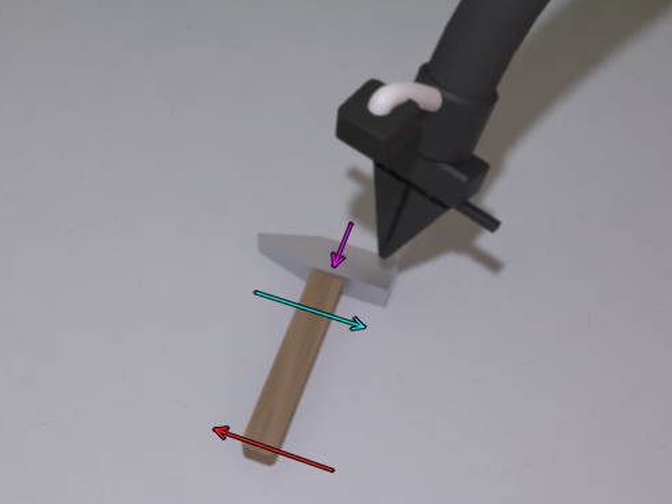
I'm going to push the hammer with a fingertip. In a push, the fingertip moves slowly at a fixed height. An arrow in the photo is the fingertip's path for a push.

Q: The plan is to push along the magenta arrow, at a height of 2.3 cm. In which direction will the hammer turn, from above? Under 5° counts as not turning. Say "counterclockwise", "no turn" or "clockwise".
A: no turn
